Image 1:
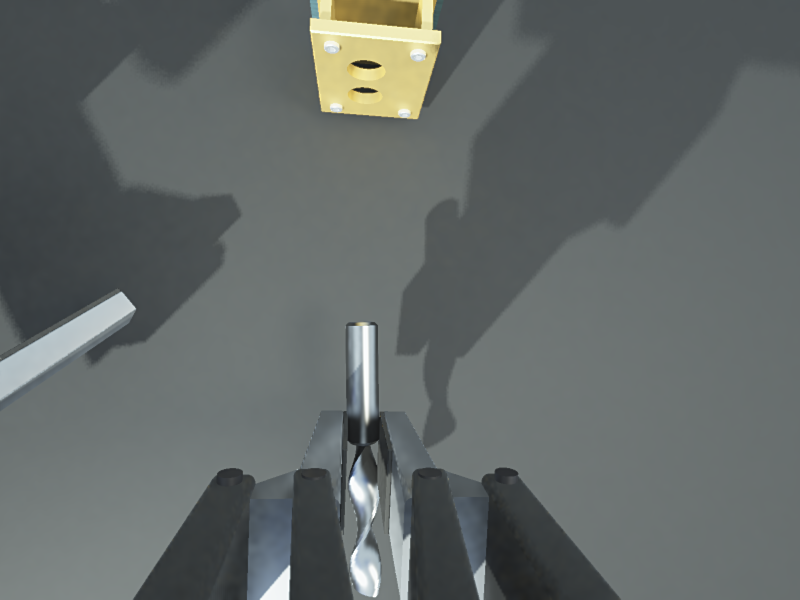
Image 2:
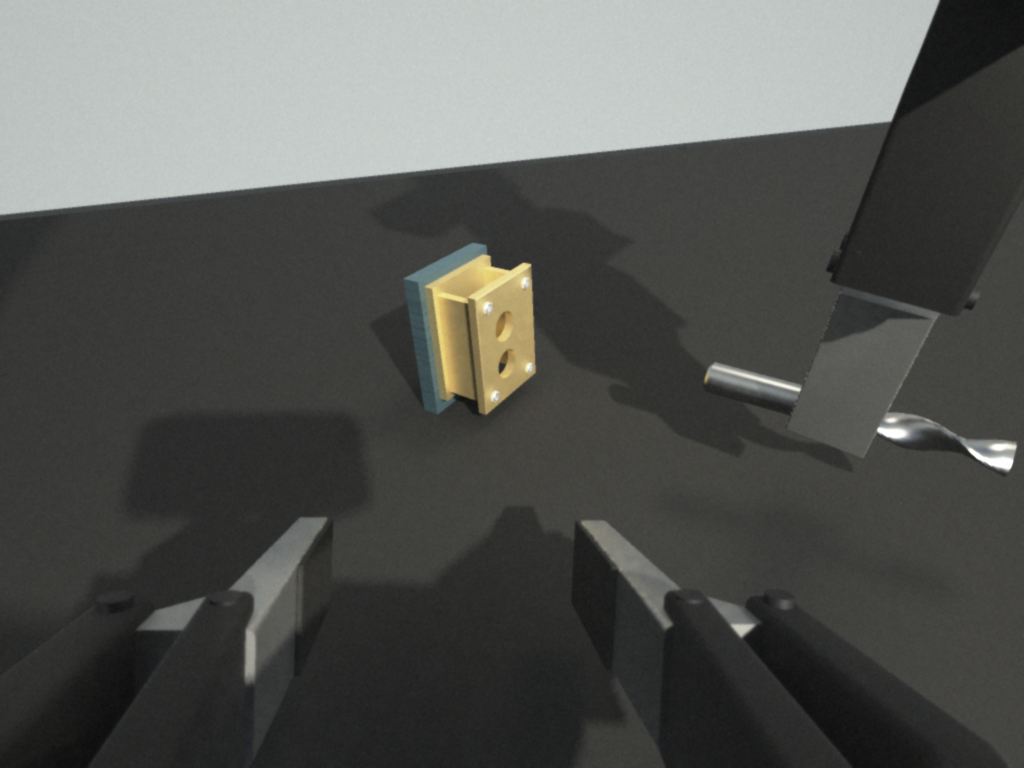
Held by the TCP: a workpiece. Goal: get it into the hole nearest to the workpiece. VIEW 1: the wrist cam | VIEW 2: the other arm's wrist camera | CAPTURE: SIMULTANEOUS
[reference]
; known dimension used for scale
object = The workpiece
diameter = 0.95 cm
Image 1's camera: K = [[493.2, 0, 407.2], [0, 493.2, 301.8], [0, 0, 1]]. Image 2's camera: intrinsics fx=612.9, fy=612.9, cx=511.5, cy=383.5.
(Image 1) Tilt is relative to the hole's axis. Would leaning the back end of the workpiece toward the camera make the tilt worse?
No
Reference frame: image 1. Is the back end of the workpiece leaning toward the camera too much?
No
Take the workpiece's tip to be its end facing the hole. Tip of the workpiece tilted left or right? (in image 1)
Left
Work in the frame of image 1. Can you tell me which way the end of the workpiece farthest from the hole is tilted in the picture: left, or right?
Right
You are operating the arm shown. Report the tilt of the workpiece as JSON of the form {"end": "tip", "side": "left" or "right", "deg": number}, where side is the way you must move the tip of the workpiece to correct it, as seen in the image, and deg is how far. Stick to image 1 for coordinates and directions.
{"end": "tip", "side": "right", "deg": 3}
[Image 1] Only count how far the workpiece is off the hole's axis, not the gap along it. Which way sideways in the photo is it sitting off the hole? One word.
right
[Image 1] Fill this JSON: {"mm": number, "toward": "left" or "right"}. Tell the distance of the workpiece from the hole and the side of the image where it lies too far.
{"mm": 1, "toward": "right"}
